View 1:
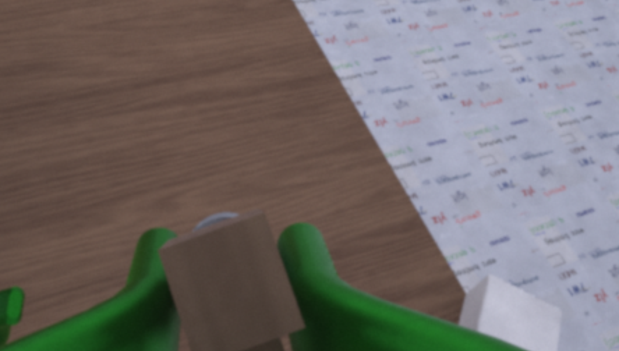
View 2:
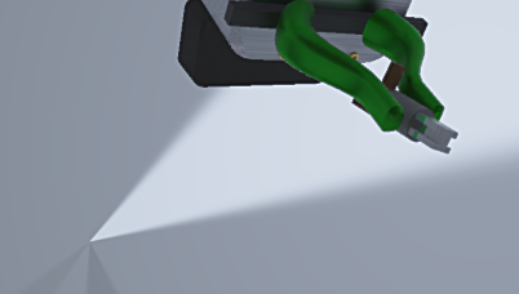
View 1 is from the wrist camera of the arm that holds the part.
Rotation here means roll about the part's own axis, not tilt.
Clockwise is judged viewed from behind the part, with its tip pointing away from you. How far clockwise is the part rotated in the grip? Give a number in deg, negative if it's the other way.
-17
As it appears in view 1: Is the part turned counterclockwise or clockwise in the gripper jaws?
Counterclockwise
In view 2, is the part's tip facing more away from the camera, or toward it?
Toward
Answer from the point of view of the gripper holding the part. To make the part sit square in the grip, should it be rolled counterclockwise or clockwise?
Clockwise
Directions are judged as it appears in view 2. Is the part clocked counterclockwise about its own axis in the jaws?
No
